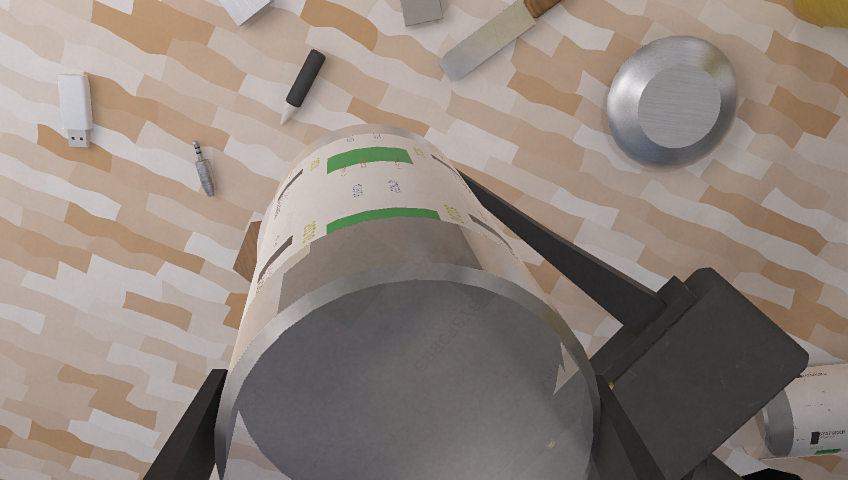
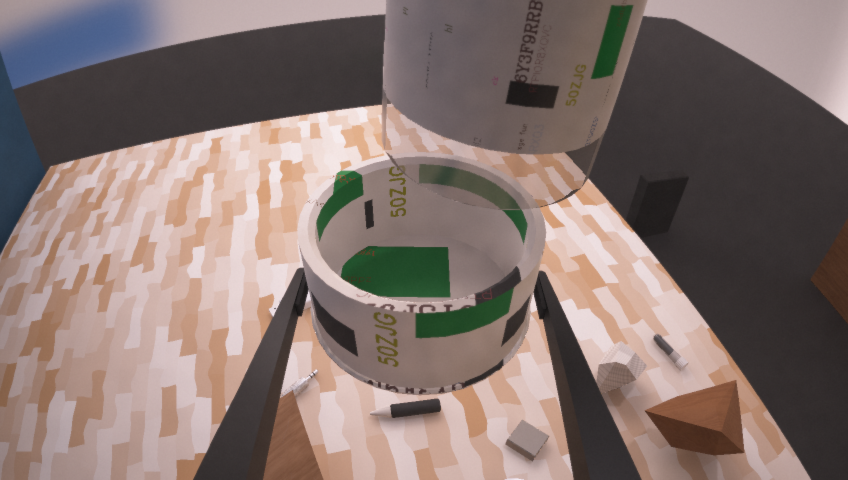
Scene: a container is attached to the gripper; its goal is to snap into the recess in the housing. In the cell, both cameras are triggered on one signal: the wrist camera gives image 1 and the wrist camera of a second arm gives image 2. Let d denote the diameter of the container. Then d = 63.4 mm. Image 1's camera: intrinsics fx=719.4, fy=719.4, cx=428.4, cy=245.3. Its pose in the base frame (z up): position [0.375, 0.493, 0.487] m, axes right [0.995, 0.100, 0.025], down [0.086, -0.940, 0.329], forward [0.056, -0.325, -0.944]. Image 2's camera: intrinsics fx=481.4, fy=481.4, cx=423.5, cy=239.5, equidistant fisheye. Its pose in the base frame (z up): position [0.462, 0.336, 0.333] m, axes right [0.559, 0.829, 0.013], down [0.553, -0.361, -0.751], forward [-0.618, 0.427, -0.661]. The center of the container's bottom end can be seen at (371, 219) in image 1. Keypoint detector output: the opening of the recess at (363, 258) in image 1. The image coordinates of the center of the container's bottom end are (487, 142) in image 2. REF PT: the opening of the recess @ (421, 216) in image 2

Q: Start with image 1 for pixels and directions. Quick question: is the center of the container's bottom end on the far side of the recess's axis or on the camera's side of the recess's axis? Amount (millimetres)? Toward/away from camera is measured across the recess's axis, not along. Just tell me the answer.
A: camera's side, 22 mm

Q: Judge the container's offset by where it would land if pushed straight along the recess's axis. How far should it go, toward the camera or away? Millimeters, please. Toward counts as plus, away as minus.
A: -22 mm

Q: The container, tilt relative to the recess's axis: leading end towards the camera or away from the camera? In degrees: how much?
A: away, 1°

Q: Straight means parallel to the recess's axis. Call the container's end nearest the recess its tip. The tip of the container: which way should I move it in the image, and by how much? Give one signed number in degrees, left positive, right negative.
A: -6°

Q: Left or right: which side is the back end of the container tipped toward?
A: Right
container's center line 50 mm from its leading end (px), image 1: (382, 275)
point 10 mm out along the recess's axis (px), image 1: (361, 268)
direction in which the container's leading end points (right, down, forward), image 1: [-0.13, -0.33, 0.94]
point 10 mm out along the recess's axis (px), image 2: (422, 189)
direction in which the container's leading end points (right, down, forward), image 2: [-0.08, 0.69, 0.72]
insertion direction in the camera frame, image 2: [-0.01, 0.75, 0.66]
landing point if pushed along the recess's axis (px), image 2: (481, 198)
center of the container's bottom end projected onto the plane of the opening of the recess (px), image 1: (374, 202)
